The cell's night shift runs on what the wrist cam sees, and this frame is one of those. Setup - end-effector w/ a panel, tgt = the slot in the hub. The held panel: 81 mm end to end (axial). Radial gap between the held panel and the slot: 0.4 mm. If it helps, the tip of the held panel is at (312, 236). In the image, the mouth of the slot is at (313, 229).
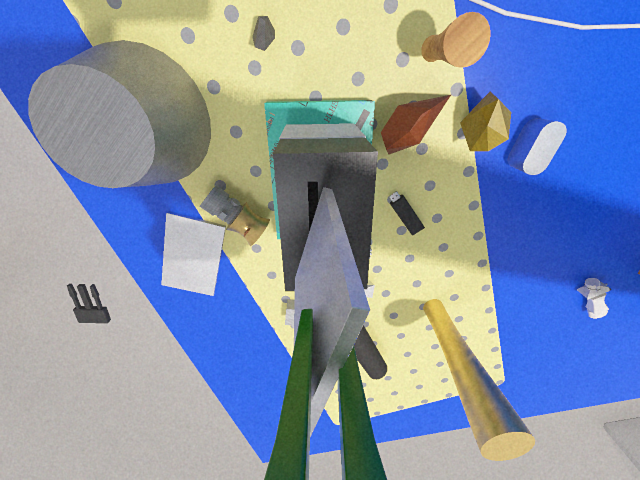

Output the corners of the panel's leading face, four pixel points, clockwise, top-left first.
(323, 186), (332, 189), (302, 279), (294, 278)

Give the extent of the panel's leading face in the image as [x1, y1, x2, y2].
[294, 186, 332, 279]

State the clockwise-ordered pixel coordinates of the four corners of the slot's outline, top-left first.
(307, 181), (317, 181), (319, 269), (310, 270)

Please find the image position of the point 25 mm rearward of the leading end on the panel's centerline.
(314, 264)

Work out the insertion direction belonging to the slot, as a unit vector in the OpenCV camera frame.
[-0.03, -0.48, 0.88]

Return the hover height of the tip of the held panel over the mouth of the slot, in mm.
12.7 mm

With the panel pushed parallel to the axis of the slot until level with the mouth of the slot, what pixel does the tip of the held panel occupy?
(312, 225)

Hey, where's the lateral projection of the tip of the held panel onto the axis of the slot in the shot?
(314, 240)

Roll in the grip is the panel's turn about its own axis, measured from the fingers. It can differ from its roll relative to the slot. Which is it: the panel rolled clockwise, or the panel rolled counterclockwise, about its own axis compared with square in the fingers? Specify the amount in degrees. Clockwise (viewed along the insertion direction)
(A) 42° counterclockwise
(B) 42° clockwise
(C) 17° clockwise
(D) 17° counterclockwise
C

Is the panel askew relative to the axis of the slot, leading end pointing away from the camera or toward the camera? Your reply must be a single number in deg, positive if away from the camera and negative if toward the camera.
+1

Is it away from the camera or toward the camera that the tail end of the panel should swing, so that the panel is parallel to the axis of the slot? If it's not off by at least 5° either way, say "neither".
neither

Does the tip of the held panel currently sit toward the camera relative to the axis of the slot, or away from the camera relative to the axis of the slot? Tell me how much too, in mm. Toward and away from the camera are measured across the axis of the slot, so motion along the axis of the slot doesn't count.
toward, 2.2 mm

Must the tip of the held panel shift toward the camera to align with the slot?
no

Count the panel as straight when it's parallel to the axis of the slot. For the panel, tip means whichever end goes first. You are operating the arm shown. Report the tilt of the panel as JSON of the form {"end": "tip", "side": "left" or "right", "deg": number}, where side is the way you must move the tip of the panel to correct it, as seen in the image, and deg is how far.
{"end": "tip", "side": "right", "deg": 2}

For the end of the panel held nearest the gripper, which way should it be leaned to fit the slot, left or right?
left

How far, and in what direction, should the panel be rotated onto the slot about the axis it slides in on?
17 degrees counterclockwise
